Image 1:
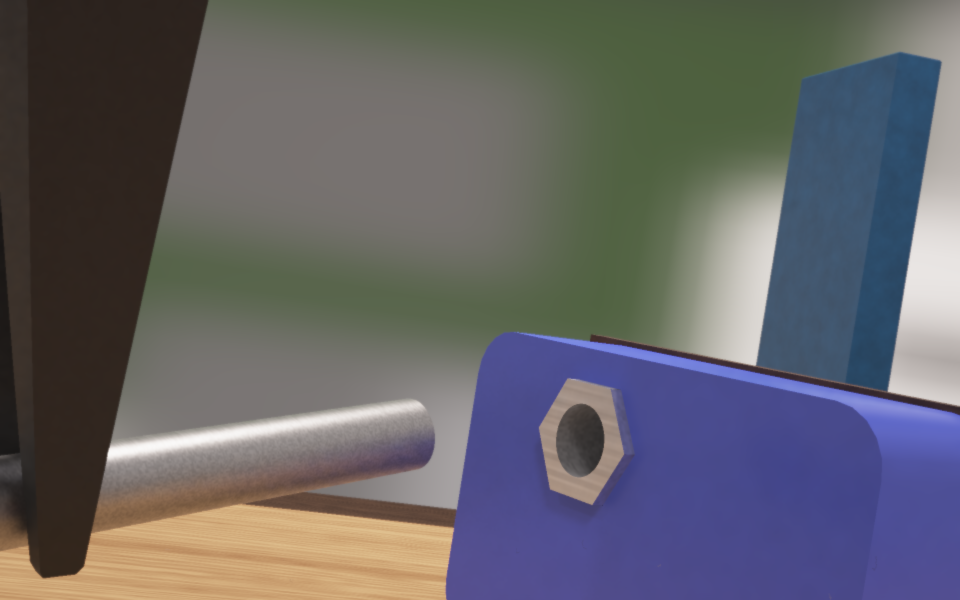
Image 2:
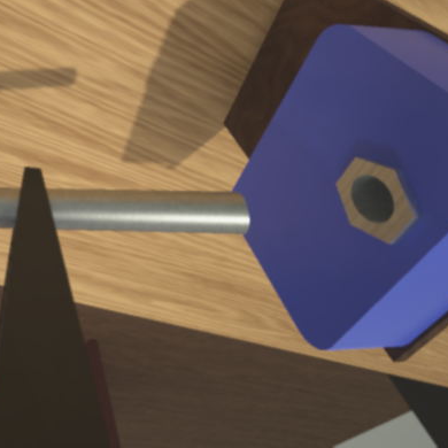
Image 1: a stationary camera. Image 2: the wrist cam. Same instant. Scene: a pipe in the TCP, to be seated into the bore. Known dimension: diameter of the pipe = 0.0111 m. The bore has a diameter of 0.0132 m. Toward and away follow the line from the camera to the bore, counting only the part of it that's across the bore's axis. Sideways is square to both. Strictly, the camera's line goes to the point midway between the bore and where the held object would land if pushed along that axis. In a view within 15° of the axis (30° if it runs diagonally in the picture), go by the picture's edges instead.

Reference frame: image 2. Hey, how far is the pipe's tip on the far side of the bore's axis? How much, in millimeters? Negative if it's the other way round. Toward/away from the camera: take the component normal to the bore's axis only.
4.5
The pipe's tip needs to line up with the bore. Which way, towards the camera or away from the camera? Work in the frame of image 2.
Towards
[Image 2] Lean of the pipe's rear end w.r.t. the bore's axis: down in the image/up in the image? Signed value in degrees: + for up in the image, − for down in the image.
1
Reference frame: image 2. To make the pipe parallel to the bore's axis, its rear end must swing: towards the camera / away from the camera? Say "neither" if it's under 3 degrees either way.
Towards
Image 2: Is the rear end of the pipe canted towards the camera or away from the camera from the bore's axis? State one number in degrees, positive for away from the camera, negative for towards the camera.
13
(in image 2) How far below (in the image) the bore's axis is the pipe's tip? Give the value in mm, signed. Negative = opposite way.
3.7
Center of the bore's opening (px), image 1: [579, 440]
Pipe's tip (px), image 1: [410, 434]
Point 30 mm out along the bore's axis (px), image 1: [441, 431]
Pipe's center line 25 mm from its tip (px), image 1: [277, 456]
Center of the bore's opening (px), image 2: [371, 198]
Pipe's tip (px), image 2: [239, 212]
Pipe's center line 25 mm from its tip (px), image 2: [150, 210]
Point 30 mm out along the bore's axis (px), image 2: [279, 198]
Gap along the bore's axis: 39.8 mm
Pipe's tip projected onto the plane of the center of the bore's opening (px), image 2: [361, 212]
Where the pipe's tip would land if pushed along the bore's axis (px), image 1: [601, 445]
